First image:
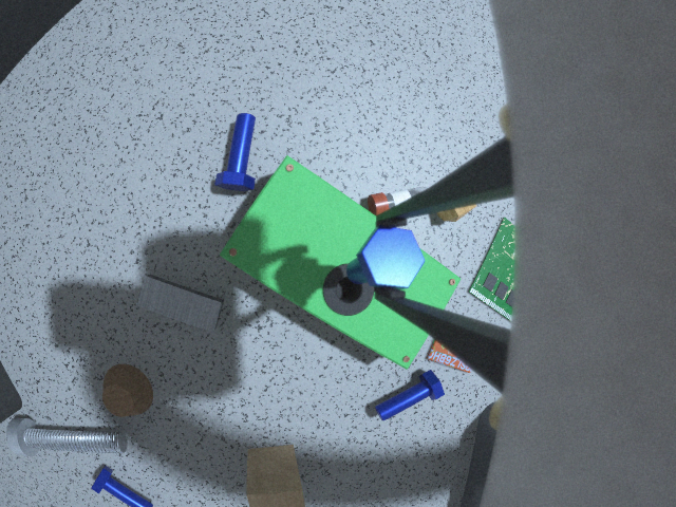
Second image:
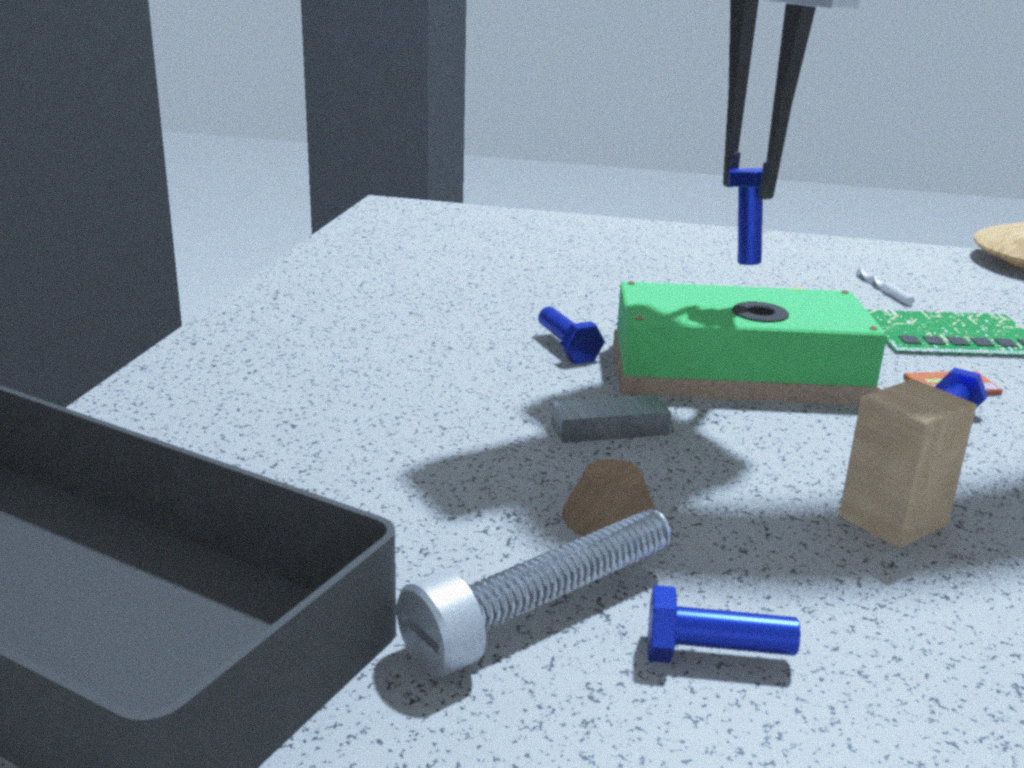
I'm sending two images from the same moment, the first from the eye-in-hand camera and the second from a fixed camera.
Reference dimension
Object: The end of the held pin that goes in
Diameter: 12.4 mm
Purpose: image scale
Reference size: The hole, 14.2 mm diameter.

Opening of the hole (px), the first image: (349, 289)
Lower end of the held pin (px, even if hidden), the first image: (358, 271)
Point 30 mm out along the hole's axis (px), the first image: (365, 296)
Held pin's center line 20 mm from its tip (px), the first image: (371, 266)
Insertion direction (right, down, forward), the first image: [-0.21, -0.01, 0.98]
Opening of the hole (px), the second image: (760, 310)
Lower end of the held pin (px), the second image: (749, 263)
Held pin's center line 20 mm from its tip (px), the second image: (750, 224)
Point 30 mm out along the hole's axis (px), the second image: (768, 253)
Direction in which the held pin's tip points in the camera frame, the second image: [0.05, 0.96, 0.27]
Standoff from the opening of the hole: 21.7 mm
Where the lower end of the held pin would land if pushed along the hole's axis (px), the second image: (744, 303)
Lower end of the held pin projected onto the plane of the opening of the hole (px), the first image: (347, 269)

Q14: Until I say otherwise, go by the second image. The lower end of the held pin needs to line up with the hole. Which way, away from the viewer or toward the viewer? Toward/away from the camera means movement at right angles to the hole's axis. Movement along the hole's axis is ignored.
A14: Toward

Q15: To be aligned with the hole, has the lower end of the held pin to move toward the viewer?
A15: Yes

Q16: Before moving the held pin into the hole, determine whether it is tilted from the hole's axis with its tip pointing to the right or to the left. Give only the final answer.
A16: Right

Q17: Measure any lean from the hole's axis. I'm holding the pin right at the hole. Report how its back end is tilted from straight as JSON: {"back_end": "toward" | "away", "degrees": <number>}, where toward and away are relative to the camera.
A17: {"back_end": "away", "degrees": 7}

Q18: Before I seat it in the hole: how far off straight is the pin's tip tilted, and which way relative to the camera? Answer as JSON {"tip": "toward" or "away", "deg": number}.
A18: {"tip": "toward", "deg": 7}

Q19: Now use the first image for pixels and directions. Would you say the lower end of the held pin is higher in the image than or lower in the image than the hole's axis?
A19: Higher

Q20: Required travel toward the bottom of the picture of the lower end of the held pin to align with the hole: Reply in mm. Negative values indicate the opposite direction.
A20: 11.3

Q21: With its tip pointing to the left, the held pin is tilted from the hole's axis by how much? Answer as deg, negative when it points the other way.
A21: 0
